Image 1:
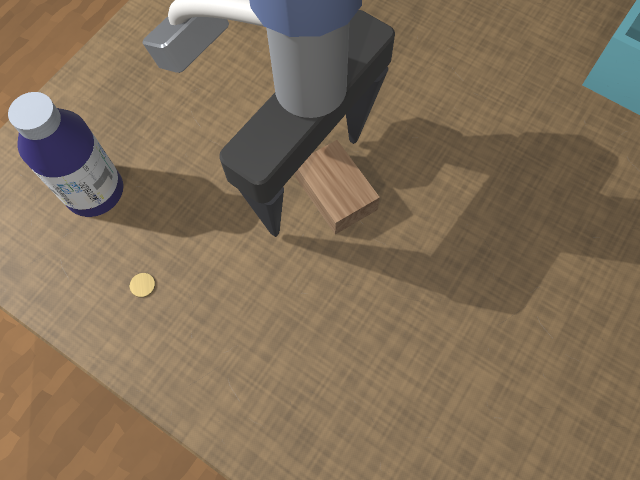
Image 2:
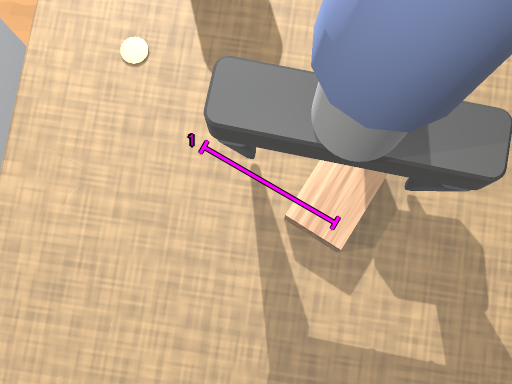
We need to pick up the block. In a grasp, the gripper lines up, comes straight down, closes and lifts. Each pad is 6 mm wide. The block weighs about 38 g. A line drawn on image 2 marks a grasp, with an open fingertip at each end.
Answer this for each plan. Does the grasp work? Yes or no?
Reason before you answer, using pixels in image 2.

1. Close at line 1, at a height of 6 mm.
Open fingertips: (203, 147) and (335, 222)
Way in: a finger hits the block at (337, 223).
Answer: No
